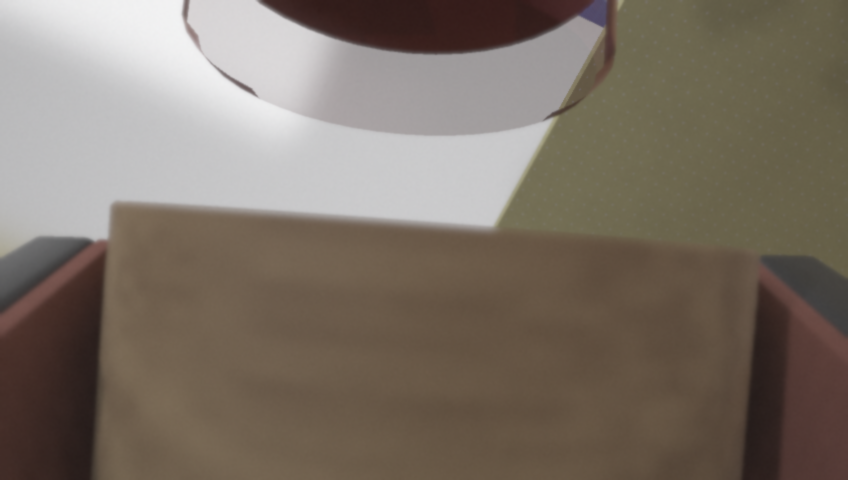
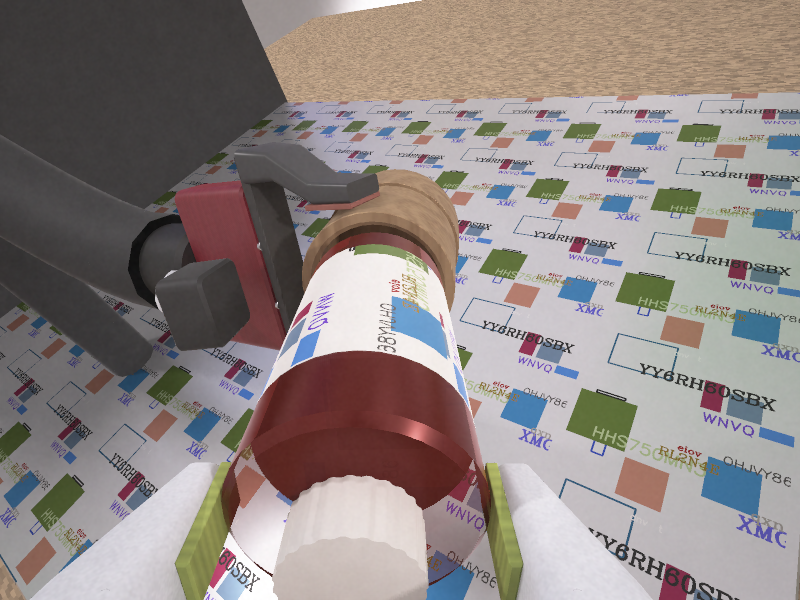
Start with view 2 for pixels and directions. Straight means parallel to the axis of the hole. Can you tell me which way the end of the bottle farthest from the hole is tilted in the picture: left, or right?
Right
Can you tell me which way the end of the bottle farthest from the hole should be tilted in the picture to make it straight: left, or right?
Left
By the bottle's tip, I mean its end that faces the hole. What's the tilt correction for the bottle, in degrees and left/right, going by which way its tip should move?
6° right
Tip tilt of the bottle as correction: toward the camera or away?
As correction, the tip should be tilted 4° toward the camera.
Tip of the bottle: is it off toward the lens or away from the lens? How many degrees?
Away from the lens, 4°
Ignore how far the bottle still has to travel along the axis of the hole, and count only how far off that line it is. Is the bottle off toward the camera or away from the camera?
toward the camera
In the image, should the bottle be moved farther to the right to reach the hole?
No
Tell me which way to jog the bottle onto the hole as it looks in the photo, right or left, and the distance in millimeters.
Left, 1.1 millimeters
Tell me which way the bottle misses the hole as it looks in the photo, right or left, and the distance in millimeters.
Right, 1.1 millimeters
